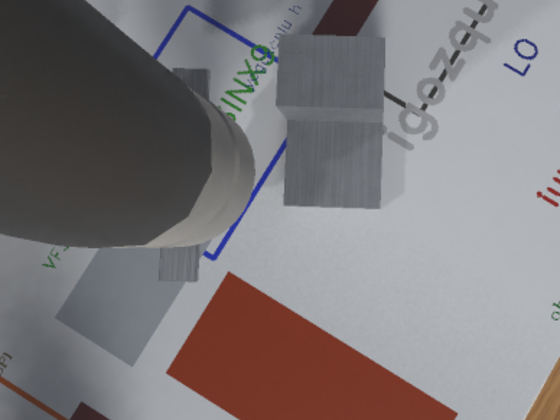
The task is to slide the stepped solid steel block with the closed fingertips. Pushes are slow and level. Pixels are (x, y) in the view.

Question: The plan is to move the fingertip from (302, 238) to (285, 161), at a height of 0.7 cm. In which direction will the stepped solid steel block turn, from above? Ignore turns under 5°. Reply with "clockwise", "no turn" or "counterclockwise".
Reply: clockwise
